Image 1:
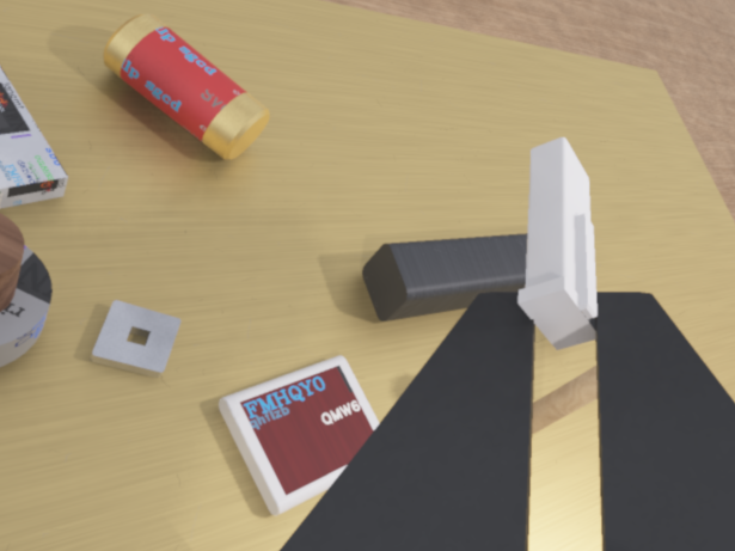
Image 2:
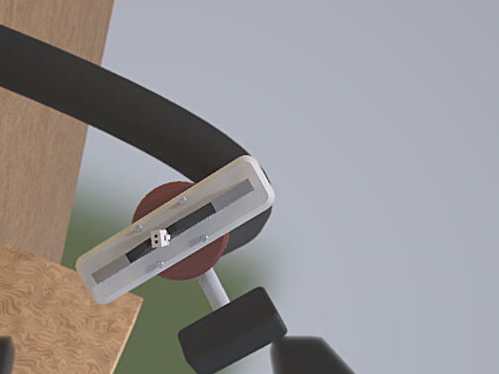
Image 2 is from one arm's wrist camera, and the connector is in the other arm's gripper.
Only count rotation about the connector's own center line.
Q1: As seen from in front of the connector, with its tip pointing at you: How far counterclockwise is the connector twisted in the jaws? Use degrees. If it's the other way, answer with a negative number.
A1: -25
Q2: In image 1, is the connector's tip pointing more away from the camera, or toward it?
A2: Away
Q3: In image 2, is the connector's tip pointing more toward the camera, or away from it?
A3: Toward
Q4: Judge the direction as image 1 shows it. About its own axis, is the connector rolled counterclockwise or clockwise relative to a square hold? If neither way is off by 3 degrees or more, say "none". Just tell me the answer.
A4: Counterclockwise
